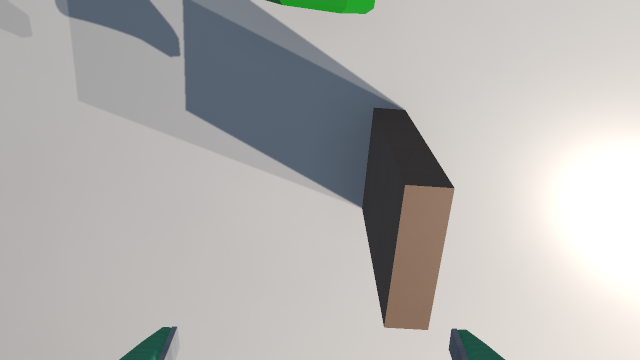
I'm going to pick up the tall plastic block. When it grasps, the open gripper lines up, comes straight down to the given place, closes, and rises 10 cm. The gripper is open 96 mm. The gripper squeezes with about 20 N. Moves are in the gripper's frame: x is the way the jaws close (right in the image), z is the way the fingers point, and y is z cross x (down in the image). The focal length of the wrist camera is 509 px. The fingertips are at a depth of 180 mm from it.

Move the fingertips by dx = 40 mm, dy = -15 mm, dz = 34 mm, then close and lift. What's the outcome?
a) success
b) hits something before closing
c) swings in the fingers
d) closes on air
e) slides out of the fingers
a
